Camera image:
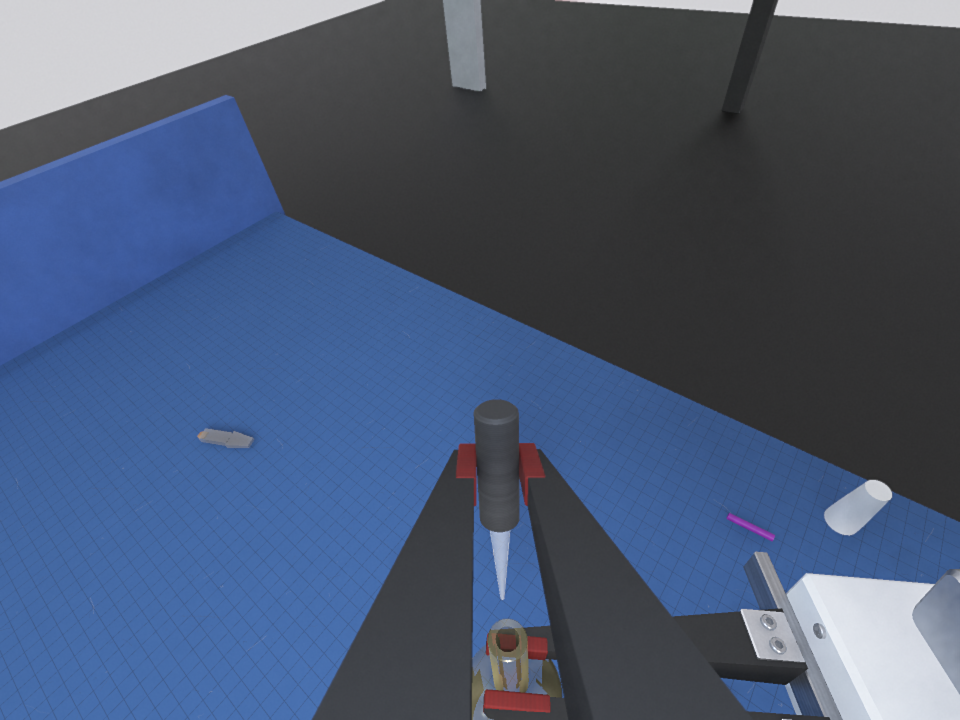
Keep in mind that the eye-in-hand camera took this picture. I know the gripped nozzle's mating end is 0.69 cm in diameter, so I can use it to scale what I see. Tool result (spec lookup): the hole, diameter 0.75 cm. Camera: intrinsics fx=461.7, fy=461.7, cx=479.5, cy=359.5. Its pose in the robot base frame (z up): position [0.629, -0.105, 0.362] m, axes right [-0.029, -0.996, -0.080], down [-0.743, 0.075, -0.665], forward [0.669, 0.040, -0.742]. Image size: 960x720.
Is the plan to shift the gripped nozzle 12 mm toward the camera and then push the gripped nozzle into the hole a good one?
No. Swing the gripped nozzle's rear end 2° left and 12° toward the camera, pivoting on its tip. Then make that move, and slide it straight in.
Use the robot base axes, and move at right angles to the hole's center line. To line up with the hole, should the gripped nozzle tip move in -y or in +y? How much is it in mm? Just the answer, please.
-y, 1 mm
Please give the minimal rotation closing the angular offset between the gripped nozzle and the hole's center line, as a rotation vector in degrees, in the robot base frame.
[-2, -12, 0]
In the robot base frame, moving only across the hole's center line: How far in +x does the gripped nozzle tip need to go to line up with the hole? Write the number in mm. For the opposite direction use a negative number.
-11
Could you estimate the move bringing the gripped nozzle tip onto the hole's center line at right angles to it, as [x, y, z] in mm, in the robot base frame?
[-11.4, -0.9, 2.0]
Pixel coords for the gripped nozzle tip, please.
(502, 597)
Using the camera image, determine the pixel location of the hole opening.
(507, 639)
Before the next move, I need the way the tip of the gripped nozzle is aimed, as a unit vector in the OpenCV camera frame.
[0.04, 0.90, 0.43]
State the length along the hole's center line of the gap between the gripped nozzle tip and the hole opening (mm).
3 mm
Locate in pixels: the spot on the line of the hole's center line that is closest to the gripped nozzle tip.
(507, 635)
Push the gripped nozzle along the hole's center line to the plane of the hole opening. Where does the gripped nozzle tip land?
(502, 601)
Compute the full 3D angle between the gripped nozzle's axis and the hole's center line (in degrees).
13°
